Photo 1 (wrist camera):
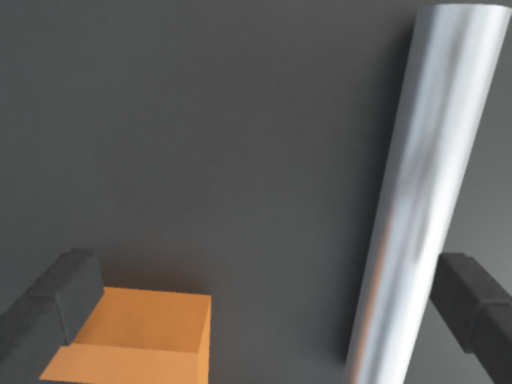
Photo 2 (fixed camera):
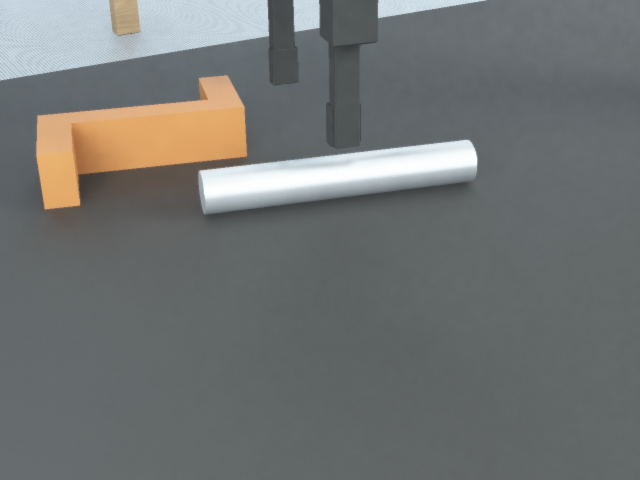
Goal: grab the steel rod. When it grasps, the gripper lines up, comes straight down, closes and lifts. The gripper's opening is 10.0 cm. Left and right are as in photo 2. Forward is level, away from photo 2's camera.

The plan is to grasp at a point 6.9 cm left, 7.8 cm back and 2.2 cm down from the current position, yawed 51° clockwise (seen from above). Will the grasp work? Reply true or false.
false
